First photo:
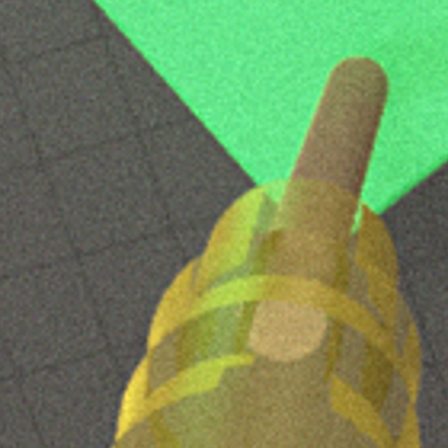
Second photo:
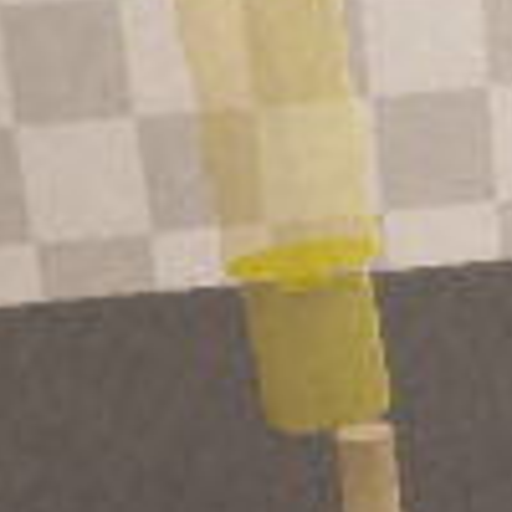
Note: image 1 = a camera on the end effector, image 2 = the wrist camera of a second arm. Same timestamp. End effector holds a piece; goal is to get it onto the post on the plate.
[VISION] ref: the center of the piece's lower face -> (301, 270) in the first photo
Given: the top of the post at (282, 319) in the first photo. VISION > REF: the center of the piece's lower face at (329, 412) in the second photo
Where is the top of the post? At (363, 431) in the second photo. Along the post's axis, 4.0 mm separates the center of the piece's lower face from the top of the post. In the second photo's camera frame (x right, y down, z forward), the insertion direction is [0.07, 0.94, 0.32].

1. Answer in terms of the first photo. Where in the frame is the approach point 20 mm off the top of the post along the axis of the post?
(244, 435)
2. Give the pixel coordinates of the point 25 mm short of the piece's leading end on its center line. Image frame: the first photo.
(275, 407)
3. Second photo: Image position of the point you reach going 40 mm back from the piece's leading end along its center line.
(265, 48)
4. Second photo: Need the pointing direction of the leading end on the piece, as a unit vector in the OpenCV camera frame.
[0.13, 0.93, 0.34]
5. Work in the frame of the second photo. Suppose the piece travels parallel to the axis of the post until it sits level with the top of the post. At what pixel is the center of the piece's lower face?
(333, 446)
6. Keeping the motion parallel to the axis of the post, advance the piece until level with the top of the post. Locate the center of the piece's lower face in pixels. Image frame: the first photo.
(307, 251)
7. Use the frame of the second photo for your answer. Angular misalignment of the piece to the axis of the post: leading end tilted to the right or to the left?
right
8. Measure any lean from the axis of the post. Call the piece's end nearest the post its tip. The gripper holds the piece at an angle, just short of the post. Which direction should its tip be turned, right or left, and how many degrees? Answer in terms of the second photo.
Left, 3 degrees
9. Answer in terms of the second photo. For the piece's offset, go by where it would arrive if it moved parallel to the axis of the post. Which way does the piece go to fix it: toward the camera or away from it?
Away from the camera, 4.3 mm.
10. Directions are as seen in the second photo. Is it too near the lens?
Yes
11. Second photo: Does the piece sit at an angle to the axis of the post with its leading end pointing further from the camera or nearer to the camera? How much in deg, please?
0°
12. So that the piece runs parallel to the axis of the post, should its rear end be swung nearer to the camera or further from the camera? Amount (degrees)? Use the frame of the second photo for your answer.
0°
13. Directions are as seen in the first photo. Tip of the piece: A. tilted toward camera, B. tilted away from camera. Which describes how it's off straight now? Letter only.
B
